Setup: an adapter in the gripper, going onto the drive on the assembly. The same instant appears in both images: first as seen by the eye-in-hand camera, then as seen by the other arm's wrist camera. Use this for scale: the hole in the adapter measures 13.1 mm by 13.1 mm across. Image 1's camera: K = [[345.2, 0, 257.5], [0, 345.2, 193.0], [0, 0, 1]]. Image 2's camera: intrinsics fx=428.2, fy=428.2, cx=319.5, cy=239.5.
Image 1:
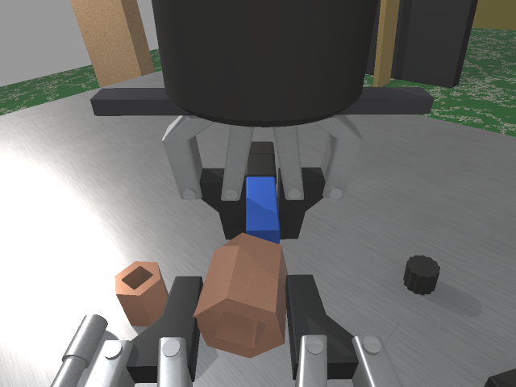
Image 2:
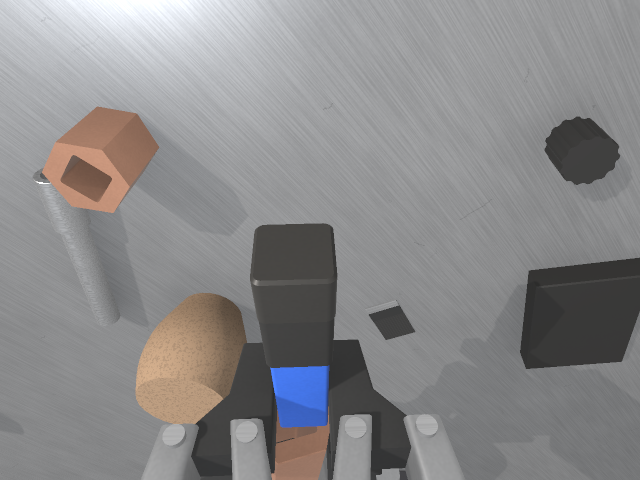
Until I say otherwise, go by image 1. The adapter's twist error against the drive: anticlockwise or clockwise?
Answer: The twist error is clockwise.

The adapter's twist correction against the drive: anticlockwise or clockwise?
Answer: The twist correction is anticlockwise.

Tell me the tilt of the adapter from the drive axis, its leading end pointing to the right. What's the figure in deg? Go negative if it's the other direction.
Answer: +8

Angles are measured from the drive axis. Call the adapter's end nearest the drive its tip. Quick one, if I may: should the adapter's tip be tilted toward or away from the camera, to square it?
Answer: Toward
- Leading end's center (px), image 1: (251, 262)
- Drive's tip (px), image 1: (262, 242)
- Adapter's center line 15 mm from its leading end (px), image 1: (245, 295)
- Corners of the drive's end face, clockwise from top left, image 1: (245, 230), (280, 230), (278, 252), (246, 253)
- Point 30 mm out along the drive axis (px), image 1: (265, 314)
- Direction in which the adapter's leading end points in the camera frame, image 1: [0.11, -0.54, 0.83]
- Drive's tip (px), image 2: (303, 403)
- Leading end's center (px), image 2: (289, 416)
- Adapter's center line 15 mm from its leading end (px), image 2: (285, 441)
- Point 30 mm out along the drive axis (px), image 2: (306, 443)
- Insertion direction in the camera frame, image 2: [0.00, -0.71, -0.71]
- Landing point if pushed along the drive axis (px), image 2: (288, 402)
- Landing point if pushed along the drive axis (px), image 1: (251, 242)

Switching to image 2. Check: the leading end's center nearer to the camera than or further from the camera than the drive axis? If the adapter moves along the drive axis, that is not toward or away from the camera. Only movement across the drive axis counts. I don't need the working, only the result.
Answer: Further
